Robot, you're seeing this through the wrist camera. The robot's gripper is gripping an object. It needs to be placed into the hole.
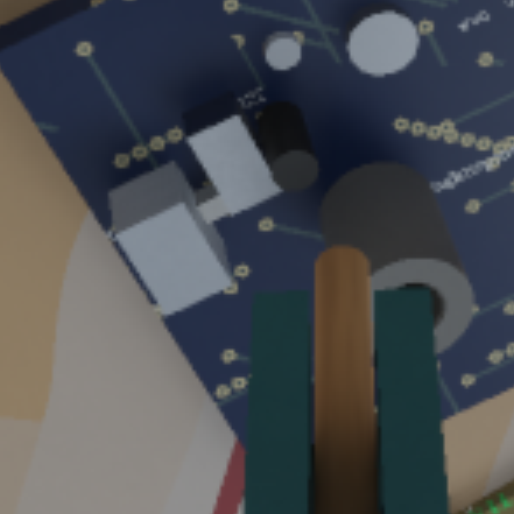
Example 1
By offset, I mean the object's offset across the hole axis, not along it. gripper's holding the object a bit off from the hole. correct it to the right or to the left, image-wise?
to the right
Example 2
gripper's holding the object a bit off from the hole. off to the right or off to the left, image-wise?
to the left
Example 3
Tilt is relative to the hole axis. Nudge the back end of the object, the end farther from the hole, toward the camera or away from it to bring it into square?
Away from it
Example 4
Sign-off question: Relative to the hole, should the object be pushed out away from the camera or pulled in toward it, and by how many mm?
Out away from the camera, 13.4 mm
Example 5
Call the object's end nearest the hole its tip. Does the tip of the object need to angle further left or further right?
Further left
